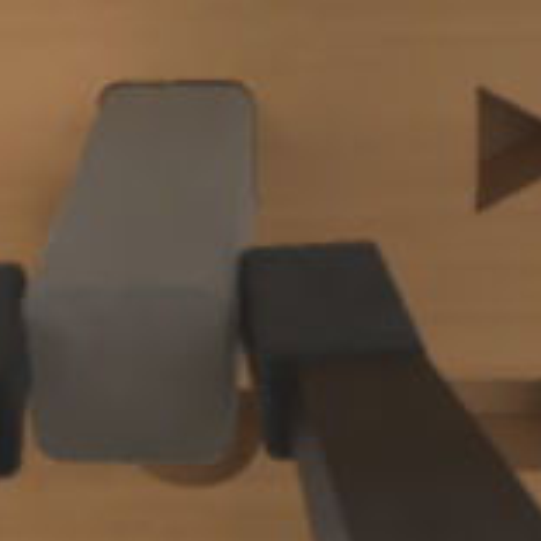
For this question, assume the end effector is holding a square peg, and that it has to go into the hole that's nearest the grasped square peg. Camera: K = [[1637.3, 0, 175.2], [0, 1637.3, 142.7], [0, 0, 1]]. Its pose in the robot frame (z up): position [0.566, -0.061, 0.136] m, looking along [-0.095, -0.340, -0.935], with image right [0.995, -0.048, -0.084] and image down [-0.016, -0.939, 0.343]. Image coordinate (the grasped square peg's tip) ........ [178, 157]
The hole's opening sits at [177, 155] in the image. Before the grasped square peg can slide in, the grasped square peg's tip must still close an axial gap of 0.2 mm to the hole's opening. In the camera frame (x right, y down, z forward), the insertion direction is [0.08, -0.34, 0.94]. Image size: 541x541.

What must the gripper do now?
It's lined up and straight, so guide it straight in.
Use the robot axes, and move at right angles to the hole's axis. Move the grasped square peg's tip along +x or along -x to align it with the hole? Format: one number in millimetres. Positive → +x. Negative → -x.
0
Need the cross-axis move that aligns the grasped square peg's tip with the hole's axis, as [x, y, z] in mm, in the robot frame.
[-0.1, 0.1, 0.0]
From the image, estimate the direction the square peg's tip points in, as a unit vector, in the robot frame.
[0.00, 0.00, -1.00]
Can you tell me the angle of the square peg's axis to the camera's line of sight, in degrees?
21°
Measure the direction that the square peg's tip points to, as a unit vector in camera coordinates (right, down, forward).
[0.08, -0.34, 0.94]
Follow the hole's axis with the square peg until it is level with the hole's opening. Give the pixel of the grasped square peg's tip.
[178, 156]
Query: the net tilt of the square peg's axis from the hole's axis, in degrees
0°
